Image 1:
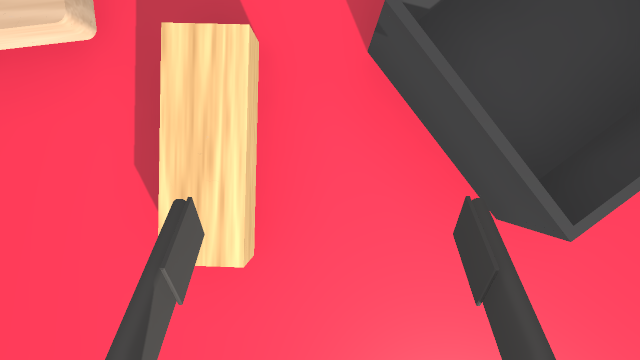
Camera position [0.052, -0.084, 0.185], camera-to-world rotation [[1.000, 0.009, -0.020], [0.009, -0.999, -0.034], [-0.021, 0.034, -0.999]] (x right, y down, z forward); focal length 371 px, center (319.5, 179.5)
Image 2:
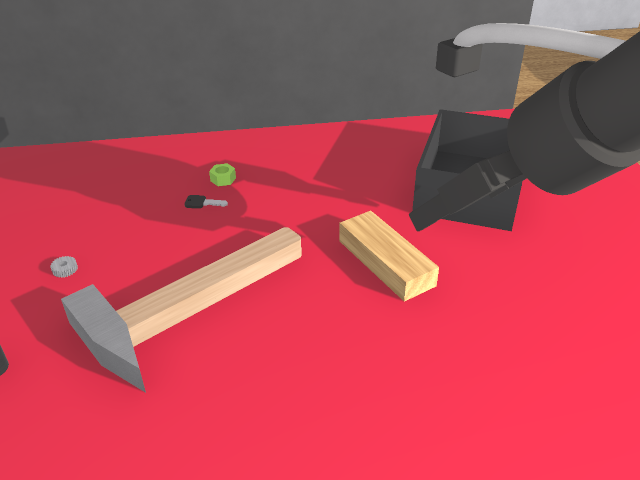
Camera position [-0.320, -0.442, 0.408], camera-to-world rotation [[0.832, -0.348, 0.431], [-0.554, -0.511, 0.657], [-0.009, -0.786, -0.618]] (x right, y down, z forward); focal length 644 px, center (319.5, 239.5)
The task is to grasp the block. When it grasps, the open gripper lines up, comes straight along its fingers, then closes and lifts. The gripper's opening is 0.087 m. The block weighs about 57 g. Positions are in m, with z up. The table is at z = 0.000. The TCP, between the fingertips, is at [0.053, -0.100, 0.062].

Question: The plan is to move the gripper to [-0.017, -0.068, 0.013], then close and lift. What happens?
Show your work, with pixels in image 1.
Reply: Open fingertips: [87, 133] and [271, 131]
Their height above the table: 0.013 m
Way in: clear.
The fingers overlap it by 0.022 m from their tips.
Width at the pads: 0.037 m
Once gripped, the pads press on it head-on.
Weight: about 57 g
Center of mass: [211, 147]
The pads can hold that.
Answer: It's held firmly, and lifts cleanly.
